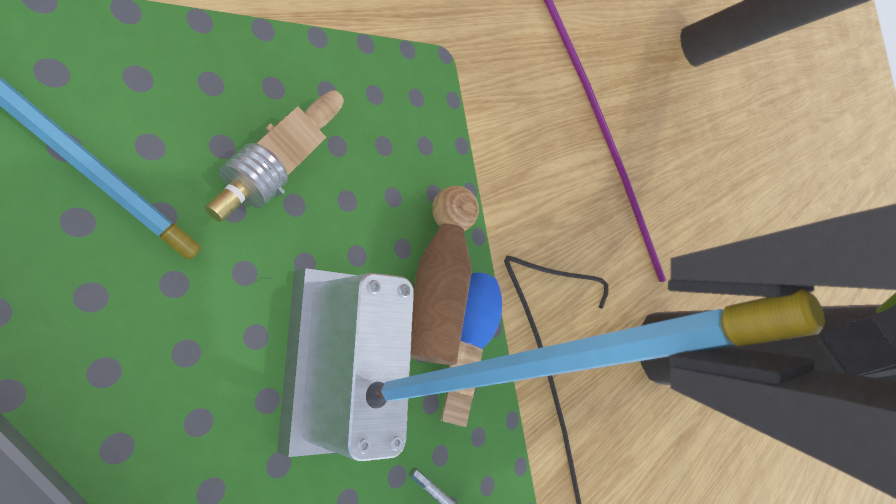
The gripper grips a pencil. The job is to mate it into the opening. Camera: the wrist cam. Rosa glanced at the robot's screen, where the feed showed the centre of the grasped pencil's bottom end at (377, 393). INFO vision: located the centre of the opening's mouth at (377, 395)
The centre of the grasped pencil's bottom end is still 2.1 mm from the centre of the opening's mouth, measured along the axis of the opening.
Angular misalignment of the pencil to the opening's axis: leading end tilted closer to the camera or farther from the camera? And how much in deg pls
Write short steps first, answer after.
Leading end at (377, 393)
50 mm back along its center line: (462, 377)
If it were straight, that would be at (467, 407)
The difference has a component of 7.6 px closer to the camera
At about 2.62 px/mm, that's 7.6 / 2.62 = 2.9 mm
Its tail end leans asin(2.9 / 50) = 3° that way, so its leading end points farther from the camera
=> farther, 3°
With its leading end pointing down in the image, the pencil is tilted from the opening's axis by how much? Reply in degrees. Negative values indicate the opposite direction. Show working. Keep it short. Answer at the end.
Leading end at (377, 393)
50 mm back along its center line: (462, 377)
If it were straight, that would be at (467, 407)
The difference has a component of 29.1 px up in the image
At about 3.55 px/mm, that's 29.1 / 3.55 = 8.2 mm
Its tail end leans asin(8.2 / 50) = 9° that way, so its leading end points down in the image
=> 9
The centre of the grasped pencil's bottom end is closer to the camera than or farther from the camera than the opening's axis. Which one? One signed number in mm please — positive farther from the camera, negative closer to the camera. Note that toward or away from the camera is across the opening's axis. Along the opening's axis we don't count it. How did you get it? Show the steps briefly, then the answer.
Leading end at (377, 393), opening at (377, 395)
Gap along the axis ≈ 2.1 mm
Pushed straight in, it lands at (374, 393)
Its miss has a component of 3.1 px closer to the camera
Scale that way ≈ 2.33 px/mm
Offset = 3.1 / 2.33 = 1.3 mm
=> -1.3
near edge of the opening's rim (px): (366, 393)
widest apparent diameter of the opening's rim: 27 px
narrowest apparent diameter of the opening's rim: 22 px
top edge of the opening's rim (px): (379, 381)
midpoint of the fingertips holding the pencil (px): (689, 319)
